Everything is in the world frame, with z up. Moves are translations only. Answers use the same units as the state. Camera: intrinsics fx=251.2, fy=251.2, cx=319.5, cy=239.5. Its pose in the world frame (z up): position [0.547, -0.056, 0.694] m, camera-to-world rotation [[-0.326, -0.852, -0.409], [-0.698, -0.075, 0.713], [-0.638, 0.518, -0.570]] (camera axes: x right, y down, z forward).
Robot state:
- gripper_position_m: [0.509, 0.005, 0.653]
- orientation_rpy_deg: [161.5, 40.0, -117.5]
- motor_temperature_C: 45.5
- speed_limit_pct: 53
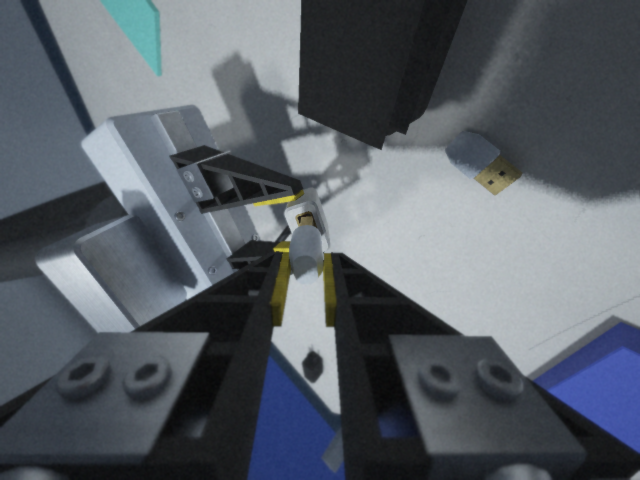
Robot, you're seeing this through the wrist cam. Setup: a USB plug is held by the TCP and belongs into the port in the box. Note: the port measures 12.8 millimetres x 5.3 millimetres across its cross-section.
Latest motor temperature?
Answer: 45.5 C
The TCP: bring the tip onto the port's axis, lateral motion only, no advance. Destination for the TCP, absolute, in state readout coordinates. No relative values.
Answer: [0.509, 0.005, 0.653]
